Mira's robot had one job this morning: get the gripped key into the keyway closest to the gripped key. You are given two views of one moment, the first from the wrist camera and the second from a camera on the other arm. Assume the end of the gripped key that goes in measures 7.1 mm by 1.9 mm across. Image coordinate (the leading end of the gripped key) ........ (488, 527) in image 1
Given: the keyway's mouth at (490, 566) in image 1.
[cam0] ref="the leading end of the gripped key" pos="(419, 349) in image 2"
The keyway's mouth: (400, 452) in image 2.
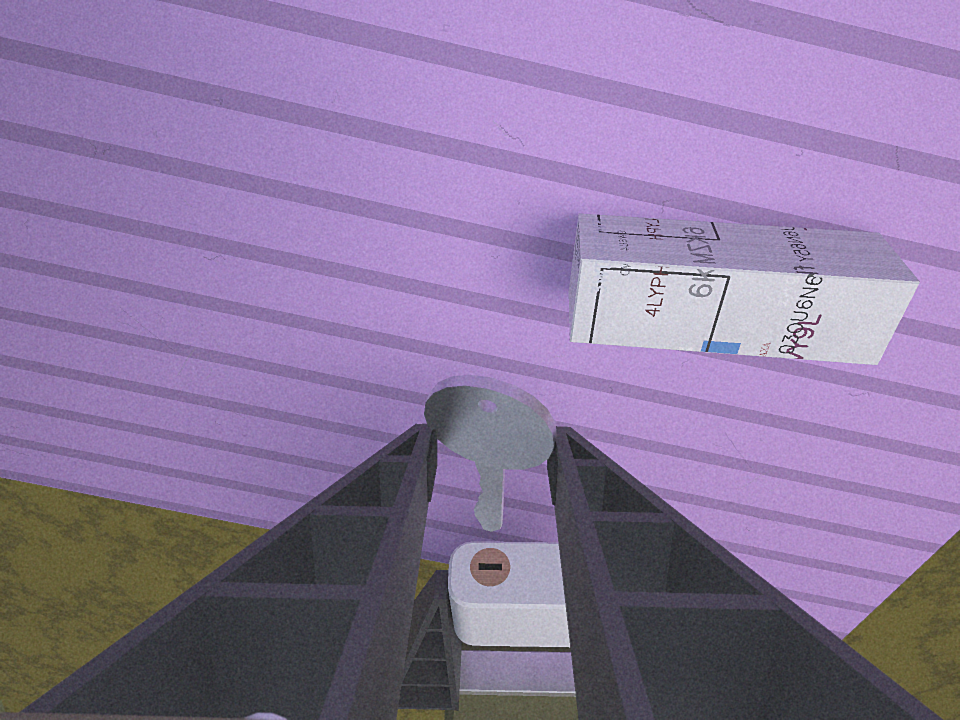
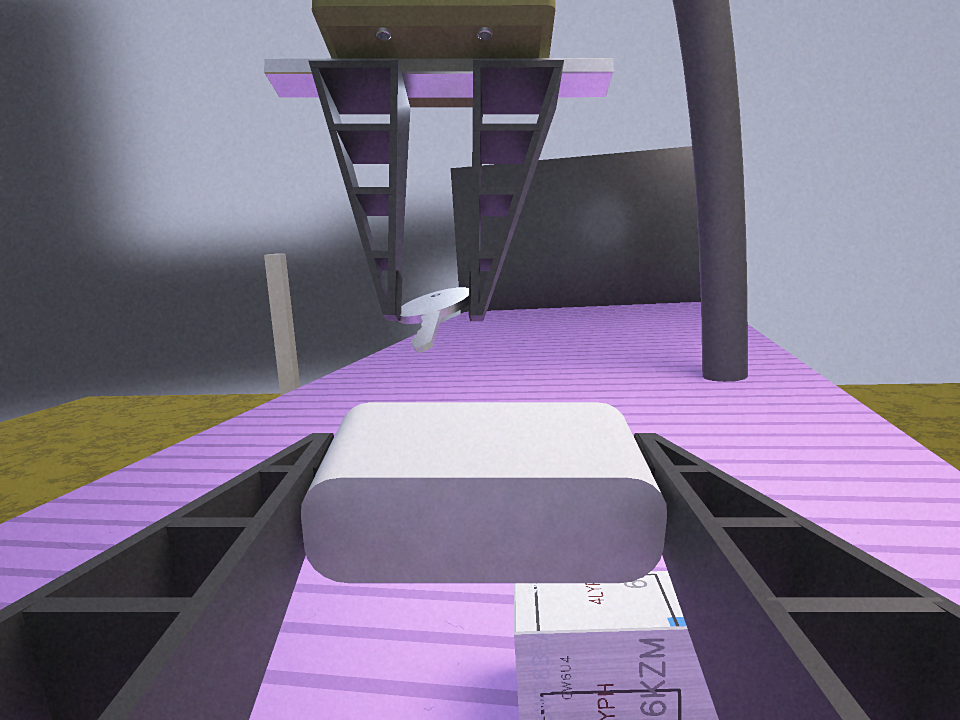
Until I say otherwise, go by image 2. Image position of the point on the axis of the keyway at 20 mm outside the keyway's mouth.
(409, 416)
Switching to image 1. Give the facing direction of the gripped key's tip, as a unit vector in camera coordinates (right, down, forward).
[0.00, 0.65, 0.76]
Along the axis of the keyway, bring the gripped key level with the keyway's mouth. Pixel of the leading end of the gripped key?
(491, 597)
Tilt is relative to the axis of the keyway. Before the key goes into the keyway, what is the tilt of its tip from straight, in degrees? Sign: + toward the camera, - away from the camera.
-2°
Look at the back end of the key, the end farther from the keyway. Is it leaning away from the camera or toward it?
Toward it
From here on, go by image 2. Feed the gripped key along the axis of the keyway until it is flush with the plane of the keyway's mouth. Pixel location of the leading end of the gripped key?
(400, 412)
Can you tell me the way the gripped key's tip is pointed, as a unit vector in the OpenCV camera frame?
[-0.02, 0.35, -0.94]
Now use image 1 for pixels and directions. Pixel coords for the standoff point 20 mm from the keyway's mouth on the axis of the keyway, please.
(489, 537)
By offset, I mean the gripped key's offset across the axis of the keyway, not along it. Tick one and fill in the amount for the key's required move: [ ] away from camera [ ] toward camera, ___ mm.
Away from camera, 10 mm
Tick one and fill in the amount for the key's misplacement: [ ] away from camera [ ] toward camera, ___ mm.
Toward camera, 10 mm
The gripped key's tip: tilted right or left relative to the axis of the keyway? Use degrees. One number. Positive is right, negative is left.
-1
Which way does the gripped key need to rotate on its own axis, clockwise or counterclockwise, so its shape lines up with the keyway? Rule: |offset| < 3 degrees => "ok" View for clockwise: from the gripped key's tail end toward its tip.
Counterclockwise
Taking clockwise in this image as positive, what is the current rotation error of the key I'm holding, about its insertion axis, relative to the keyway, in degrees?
+15°
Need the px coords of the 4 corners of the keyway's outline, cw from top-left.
(478, 563), (501, 563), (501, 570), (478, 570)
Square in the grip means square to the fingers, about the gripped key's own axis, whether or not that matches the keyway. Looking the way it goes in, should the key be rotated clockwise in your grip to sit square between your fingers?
No
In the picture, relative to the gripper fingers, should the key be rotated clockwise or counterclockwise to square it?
It should be rotated counterclockwise.
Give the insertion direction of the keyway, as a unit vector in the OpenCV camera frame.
[0.02, 0.68, 0.74]
